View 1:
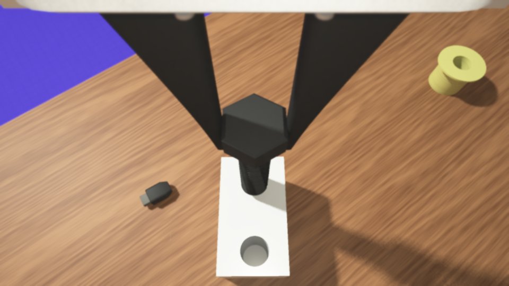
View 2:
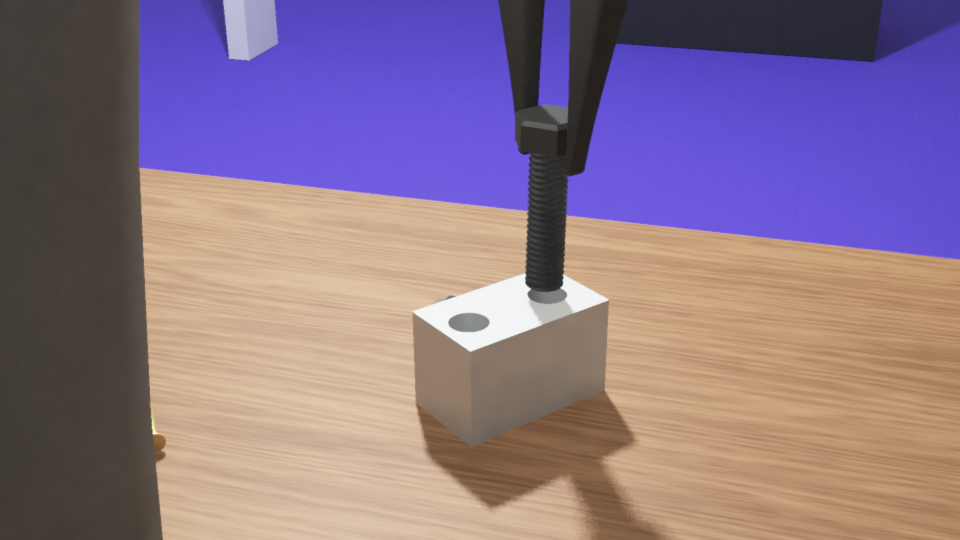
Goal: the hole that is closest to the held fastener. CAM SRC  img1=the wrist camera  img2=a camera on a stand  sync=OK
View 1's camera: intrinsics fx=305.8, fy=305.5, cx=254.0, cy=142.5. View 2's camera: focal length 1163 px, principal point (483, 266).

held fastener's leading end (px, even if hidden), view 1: (254, 183)
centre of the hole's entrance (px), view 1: (254, 182)
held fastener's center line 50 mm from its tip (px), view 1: (254, 155)
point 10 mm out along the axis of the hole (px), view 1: (254, 178)
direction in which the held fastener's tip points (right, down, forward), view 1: [0.00, 0.44, 0.90]
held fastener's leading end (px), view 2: (544, 283)
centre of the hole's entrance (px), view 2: (547, 294)
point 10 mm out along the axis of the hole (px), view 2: (547, 276)
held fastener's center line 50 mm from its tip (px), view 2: (547, 191)
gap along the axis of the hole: 6.9 mm
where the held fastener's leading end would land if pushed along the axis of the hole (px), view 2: (543, 296)
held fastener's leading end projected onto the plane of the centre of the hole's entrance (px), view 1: (254, 185)
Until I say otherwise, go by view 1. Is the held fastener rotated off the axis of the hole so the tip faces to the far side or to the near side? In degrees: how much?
near side, 1°
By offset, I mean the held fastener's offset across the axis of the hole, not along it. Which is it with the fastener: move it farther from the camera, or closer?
Move it farther from the camera, 2.4 mm.
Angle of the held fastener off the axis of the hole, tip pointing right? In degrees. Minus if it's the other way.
-1
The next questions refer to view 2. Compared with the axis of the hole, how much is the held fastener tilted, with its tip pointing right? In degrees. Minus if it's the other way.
-1
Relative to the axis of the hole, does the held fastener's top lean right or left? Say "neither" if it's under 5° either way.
neither
